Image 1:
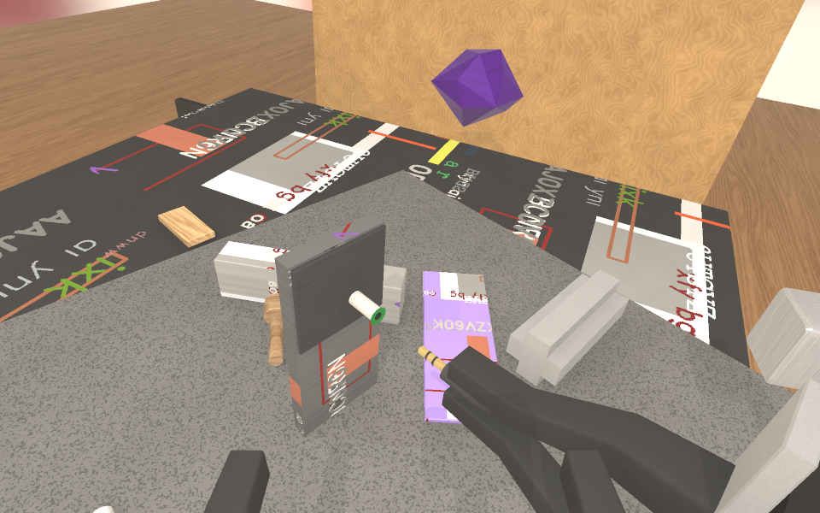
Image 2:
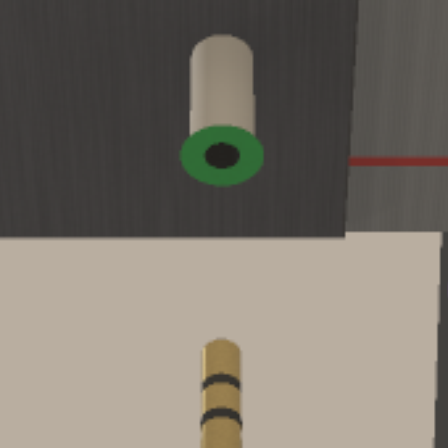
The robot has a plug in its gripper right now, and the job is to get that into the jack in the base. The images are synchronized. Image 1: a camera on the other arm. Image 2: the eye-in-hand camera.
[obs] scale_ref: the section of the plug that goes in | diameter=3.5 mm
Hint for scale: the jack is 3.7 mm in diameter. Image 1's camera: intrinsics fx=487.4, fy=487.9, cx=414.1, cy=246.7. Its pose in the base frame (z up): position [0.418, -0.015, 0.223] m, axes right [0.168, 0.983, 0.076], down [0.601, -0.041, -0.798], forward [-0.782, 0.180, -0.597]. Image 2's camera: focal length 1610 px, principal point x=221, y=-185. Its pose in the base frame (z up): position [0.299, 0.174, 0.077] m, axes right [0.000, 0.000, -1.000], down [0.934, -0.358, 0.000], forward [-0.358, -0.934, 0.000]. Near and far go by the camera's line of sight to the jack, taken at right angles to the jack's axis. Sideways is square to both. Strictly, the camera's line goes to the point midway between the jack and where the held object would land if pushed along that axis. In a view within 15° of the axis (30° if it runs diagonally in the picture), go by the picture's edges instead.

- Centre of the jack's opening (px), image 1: x=378, y=316
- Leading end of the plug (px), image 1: x=420, y=348
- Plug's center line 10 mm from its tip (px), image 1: x=438, y=363
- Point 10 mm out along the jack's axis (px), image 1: x=394, y=329
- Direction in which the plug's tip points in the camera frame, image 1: [-0.72, -0.46, 0.52]
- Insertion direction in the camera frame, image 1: [-0.72, -0.46, 0.52]
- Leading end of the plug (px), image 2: x=221, y=347
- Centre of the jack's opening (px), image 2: x=222, y=155
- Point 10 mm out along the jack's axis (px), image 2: x=222, y=228
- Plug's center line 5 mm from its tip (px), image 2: x=221, y=394
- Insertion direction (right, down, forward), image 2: [0.00, -0.54, 0.84]
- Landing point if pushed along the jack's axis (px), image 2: x=221, y=155
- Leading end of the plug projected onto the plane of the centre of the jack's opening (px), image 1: x=378, y=315
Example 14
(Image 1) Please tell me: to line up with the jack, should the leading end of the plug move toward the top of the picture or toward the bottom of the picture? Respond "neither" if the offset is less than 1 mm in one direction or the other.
neither
